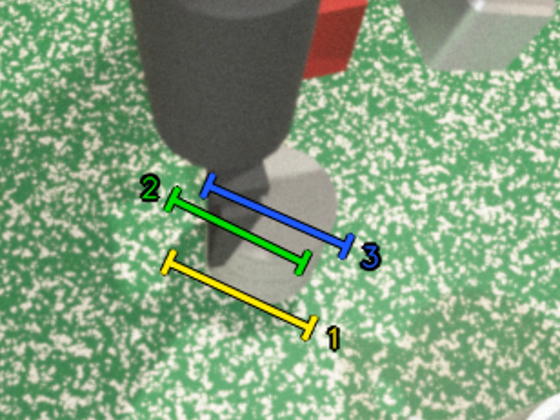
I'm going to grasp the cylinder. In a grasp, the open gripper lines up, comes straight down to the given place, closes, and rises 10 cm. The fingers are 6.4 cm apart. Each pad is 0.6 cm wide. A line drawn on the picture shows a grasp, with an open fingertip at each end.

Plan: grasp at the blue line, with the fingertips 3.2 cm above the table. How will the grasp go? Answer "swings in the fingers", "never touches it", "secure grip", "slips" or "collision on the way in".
secure grip
